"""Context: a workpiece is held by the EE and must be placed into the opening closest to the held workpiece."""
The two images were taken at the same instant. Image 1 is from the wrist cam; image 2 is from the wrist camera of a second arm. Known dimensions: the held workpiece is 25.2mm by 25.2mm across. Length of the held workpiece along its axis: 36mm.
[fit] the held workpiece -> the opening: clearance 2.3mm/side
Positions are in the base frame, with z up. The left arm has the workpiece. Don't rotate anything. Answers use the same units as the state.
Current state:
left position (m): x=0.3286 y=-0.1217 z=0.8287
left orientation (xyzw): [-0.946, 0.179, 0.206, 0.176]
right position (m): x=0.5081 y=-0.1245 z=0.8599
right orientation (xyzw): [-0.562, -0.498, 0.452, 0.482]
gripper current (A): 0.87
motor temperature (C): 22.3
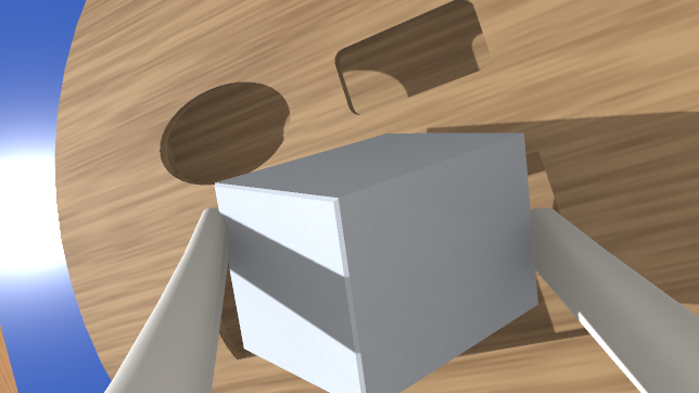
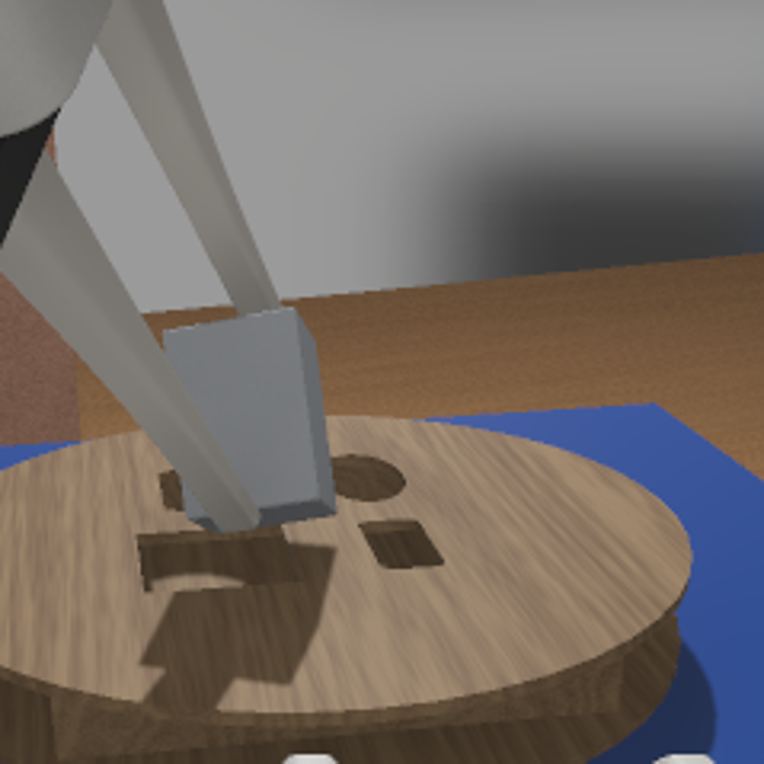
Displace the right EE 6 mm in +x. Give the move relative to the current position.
x=0.0060 y=0.0000 z=0.0000
